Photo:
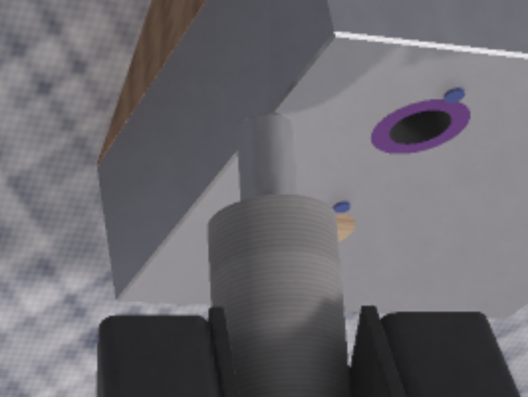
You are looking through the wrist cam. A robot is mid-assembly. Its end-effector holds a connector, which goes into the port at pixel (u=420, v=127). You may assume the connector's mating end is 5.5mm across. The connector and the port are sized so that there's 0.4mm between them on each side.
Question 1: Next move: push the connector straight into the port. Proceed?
No. Swing the connector's back end 6 degrees right, pivoting on its tip. Move the connector 15 mm right and 12 mm away from the camera. Then guide it straight in.
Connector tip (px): (264, 121)
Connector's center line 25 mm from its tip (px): (280, 361)
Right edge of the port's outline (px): (451, 119)
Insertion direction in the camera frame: [-0.10, -0.93, 0.35]
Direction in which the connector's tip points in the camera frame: [0.00, -0.95, 0.30]
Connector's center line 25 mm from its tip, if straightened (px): (309, 355)
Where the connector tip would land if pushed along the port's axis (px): (261, 107)
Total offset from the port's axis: 19 mm
